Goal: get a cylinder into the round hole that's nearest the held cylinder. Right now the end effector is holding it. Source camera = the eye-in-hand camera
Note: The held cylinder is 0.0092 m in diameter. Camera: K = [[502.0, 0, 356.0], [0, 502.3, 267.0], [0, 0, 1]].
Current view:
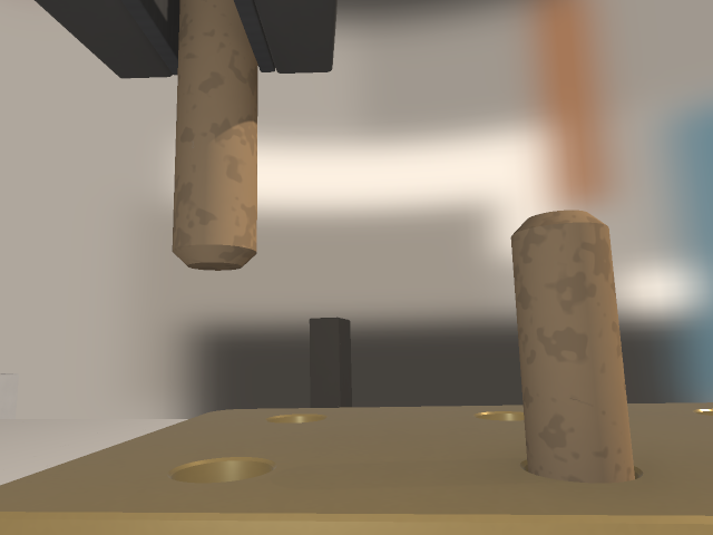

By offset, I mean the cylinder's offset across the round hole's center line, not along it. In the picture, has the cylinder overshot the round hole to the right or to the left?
It has overshot to the left.

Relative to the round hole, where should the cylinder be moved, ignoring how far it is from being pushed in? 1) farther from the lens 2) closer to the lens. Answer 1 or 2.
2

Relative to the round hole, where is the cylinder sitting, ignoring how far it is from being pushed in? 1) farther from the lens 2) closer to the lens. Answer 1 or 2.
1
